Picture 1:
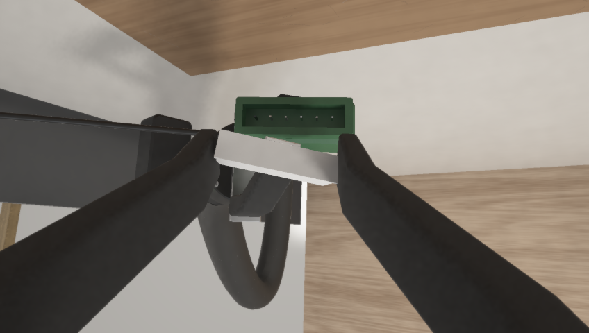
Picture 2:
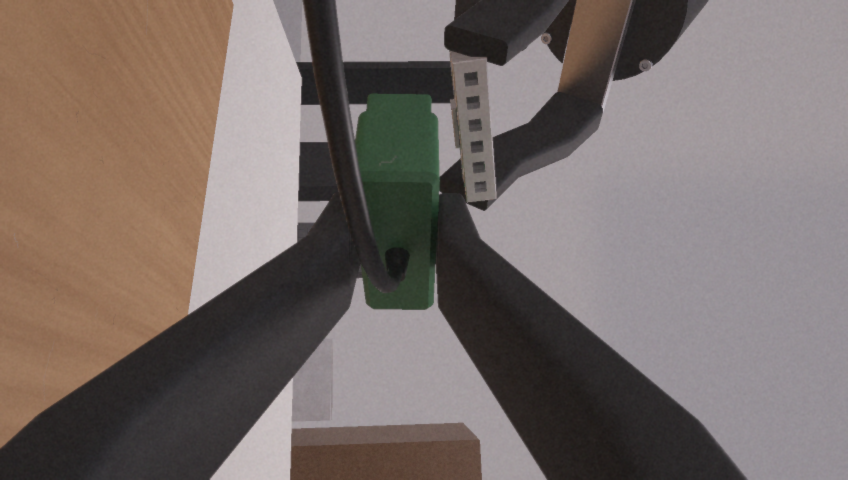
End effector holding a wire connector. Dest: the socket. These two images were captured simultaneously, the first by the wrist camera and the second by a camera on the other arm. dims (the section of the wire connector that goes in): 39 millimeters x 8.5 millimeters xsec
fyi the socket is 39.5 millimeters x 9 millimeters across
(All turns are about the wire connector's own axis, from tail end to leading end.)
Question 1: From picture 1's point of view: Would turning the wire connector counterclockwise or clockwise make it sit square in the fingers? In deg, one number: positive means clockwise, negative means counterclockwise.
-9
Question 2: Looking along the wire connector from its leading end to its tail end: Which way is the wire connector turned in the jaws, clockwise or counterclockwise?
Counterclockwise
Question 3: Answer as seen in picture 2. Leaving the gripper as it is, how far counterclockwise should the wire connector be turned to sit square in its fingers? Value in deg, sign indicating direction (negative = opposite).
-9
